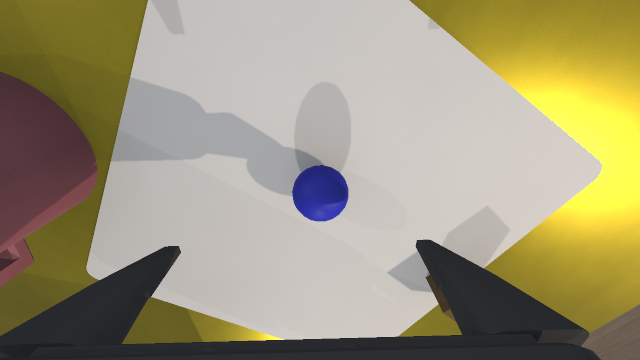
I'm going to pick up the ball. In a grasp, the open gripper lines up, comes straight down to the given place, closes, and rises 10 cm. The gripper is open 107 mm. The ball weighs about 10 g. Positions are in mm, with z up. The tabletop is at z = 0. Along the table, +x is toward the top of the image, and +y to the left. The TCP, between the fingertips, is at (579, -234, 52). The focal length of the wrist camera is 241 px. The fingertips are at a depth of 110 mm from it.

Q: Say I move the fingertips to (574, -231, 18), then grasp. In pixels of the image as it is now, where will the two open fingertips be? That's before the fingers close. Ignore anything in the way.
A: (206, 213) and (387, 209)

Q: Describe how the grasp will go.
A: A finger catches its edge, and pushes it aside.

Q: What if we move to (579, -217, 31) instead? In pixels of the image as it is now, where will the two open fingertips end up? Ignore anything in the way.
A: (166, 221) and (368, 216)

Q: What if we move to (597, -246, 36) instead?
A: (212, 196) and (434, 190)

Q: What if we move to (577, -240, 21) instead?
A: (219, 213) and (406, 209)

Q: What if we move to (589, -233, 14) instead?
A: (207, 188) and (392, 184)

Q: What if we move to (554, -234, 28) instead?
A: (212, 252) and (393, 247)

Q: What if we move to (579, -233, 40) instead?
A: (191, 231) and (405, 225)
